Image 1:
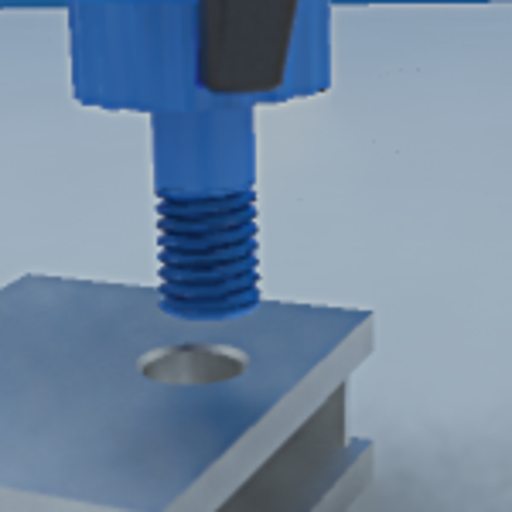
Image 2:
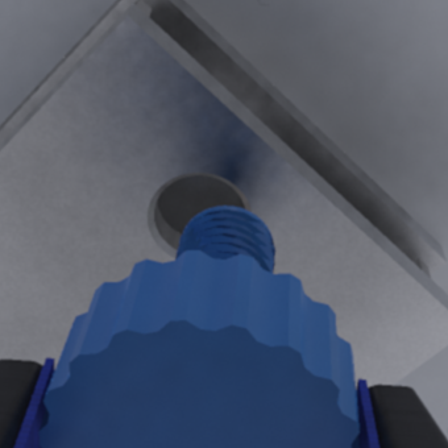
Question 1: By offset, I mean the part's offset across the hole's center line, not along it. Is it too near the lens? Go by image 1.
Yes
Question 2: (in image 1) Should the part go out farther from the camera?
Yes
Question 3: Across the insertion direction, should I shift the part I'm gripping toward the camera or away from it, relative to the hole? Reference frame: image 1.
I should shift it away from the camera.
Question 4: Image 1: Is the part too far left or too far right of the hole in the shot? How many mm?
Right, 2.9 mm
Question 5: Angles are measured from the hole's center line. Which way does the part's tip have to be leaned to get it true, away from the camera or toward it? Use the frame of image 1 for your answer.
Away
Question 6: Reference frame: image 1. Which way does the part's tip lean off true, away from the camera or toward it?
Toward
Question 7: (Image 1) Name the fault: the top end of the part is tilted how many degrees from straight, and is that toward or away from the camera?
2 degrees away from the camera
